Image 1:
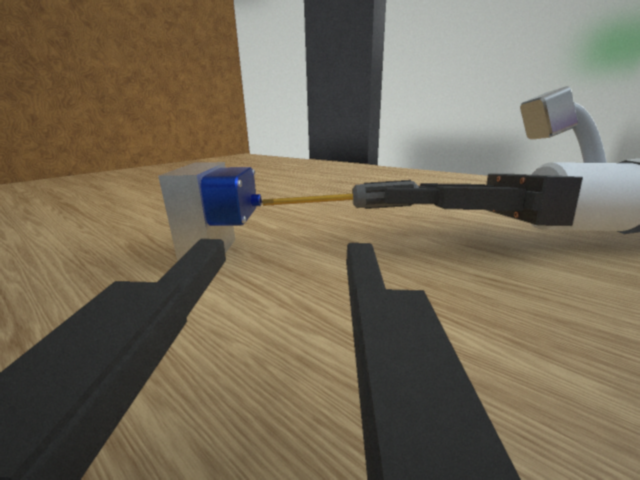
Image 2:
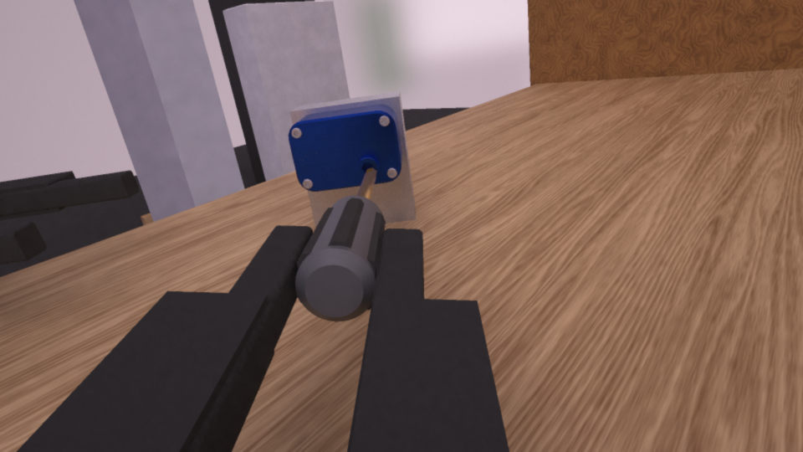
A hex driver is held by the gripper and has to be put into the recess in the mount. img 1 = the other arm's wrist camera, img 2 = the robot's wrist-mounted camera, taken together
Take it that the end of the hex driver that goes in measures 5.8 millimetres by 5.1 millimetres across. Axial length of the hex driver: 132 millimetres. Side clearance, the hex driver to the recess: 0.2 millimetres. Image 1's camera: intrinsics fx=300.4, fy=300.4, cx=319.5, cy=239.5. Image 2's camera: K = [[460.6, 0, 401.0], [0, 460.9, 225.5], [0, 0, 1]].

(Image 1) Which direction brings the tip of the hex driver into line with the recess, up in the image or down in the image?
up
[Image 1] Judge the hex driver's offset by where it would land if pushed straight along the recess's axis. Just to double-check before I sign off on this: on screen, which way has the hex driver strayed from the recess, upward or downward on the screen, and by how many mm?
Downward, 2 mm
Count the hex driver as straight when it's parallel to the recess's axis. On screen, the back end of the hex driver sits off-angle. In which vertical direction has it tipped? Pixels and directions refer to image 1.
Up
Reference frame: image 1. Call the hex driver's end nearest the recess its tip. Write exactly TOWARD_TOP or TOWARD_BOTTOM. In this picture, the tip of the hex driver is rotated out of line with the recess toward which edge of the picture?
TOWARD_BOTTOM
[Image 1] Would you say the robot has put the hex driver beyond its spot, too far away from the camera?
Yes
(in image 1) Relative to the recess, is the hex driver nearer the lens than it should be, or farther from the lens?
Farther
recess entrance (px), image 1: (260, 200)
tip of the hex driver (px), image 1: (262, 202)
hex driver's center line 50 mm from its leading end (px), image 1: (320, 198)
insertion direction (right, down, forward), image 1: [-1.00, 0.01, 0.03]
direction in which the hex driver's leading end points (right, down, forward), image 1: [-1.00, 0.06, 0.03]
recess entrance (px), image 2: (367, 167)
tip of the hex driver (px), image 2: (371, 172)
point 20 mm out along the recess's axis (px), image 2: (364, 178)
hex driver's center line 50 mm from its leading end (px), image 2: (363, 199)
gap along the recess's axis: 1 mm
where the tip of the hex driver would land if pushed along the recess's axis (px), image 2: (371, 172)
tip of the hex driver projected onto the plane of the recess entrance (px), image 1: (261, 202)
